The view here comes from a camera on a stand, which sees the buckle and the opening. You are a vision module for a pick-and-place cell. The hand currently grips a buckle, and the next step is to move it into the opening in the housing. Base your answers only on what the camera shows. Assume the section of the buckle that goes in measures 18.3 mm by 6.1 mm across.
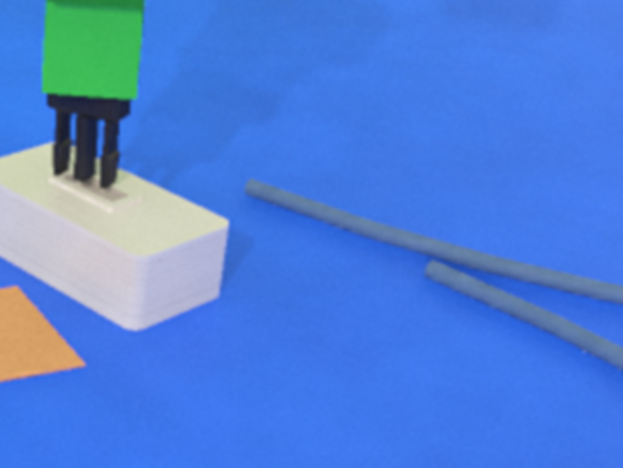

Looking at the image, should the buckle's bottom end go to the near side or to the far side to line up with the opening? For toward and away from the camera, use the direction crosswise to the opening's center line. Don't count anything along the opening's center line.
near side

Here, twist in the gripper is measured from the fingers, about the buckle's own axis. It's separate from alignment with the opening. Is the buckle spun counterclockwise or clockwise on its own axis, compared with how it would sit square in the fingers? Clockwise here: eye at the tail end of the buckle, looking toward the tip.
clockwise

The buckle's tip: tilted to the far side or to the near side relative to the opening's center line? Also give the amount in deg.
near side, 1°

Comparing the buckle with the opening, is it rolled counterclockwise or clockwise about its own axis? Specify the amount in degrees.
counterclockwise, 17°

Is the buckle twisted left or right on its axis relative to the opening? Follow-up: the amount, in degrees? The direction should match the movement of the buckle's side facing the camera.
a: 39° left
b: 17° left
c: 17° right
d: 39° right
c
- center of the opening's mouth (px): [95, 186]
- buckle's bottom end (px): [84, 178]
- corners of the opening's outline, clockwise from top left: [61, 177], [80, 170], [131, 195], [111, 202]
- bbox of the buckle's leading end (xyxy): [52, 168, 116, 189]
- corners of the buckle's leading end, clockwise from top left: [52, 175], [63, 168], [116, 181], [105, 189]
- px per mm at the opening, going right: 3.8
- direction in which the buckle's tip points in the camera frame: [-0.02, 0.87, 0.49]

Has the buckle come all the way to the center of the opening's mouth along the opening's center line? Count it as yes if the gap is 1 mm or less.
yes
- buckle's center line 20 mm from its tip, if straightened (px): [90, 108]
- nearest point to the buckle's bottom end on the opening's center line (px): [95, 184]
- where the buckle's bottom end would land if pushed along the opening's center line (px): [84, 179]
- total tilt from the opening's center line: 2°
